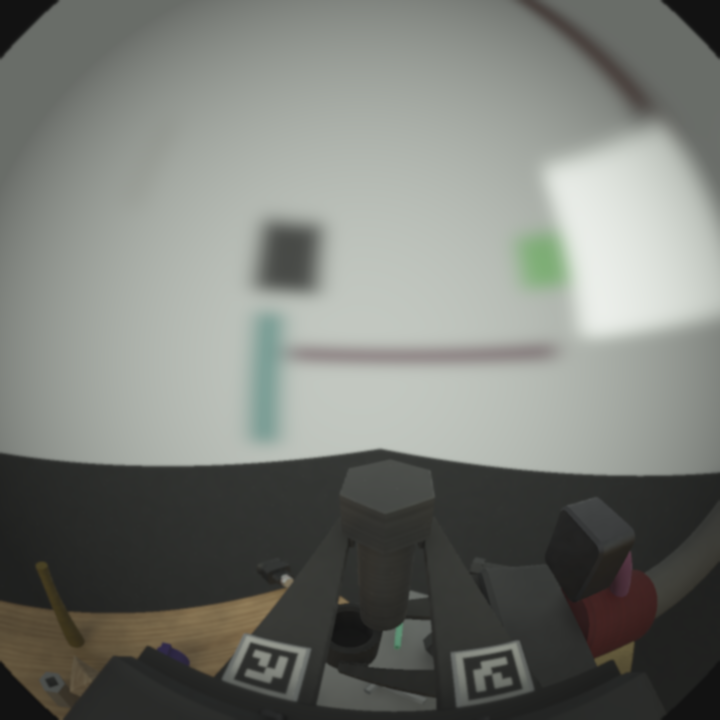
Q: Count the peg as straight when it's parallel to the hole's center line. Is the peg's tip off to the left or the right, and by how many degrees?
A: The right, 4°
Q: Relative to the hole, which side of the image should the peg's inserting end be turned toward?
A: Left
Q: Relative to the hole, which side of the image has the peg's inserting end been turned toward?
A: Right
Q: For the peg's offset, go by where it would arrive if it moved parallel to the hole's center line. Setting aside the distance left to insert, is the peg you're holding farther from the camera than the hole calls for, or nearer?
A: Farther
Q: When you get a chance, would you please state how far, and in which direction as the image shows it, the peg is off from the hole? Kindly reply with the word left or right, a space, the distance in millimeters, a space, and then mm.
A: right 16 mm
